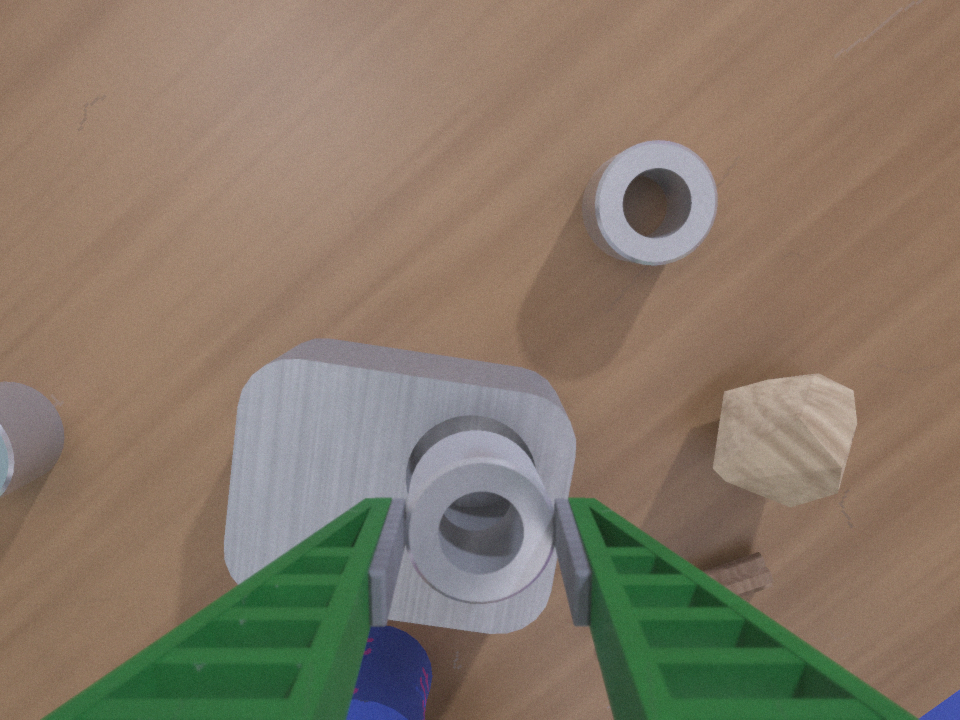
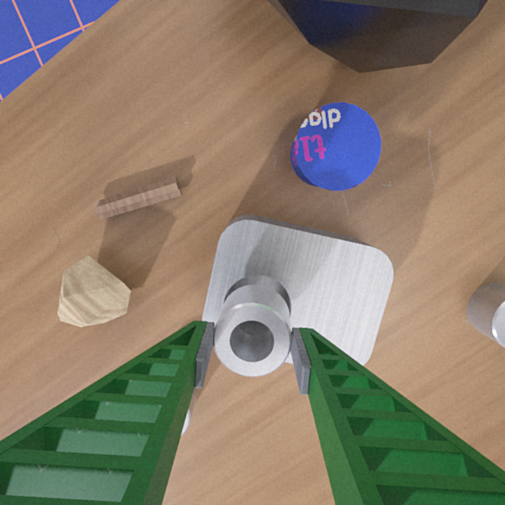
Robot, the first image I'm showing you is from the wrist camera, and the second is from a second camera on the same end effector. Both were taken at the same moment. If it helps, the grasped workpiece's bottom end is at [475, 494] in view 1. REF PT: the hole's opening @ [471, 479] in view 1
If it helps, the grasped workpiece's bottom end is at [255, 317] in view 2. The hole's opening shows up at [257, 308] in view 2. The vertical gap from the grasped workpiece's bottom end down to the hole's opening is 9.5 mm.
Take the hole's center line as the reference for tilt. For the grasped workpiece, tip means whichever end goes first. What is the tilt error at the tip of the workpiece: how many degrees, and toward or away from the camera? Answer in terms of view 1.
2.5° away from the camera
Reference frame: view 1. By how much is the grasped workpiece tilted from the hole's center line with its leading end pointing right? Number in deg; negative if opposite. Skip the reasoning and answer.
-3.1
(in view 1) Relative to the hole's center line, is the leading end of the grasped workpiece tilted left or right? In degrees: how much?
Left, 3.1 deg
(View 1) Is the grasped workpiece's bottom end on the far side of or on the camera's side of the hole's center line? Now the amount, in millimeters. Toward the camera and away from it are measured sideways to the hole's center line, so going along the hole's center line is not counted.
Camera's side, 0.3 mm
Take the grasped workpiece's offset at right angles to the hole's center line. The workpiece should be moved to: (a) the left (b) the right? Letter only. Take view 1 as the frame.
a
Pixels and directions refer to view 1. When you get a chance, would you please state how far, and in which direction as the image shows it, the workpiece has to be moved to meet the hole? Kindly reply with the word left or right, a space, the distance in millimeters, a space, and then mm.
left 0.8 mm
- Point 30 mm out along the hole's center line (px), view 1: [468, 543]
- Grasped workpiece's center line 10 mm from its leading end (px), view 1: [478, 513]
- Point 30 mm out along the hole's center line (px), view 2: [258, 340]
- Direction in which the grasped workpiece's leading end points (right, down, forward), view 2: [0.06, -0.20, 0.98]
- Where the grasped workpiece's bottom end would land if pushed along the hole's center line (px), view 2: [255, 308]
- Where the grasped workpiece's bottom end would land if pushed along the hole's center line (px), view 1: [475, 477]
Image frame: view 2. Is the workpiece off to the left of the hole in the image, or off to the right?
It's off to the left.
